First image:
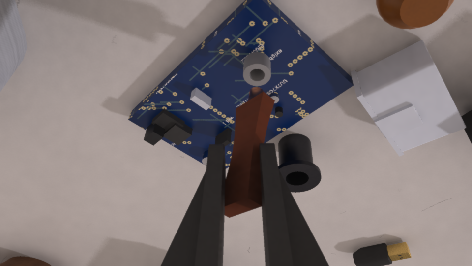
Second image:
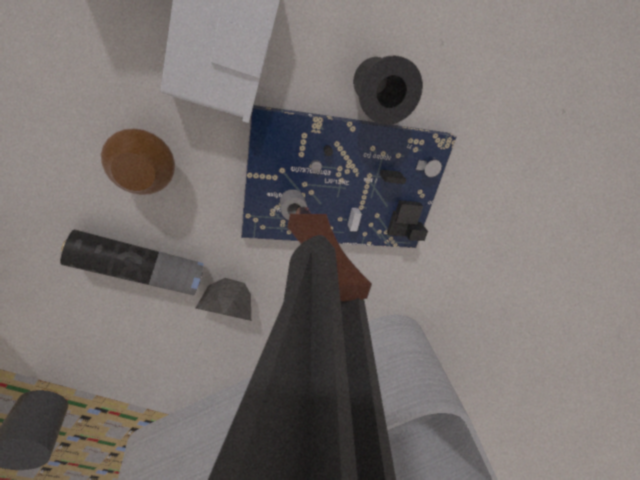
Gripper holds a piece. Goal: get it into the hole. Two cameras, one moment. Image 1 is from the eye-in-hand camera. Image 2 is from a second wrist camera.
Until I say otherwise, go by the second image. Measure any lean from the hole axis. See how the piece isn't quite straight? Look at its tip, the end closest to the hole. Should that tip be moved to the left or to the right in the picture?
Right
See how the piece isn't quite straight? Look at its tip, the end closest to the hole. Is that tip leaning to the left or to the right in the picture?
Left
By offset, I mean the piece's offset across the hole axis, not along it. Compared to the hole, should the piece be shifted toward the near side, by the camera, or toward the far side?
Toward the far side, 1 mm.
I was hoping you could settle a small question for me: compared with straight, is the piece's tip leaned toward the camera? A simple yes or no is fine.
Yes
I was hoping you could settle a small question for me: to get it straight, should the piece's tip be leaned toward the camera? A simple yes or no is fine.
No
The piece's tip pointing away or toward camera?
toward
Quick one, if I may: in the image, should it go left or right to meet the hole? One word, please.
left
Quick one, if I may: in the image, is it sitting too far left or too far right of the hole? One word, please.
right
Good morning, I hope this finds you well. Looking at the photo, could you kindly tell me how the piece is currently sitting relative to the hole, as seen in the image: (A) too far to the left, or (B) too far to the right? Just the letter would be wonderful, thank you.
B
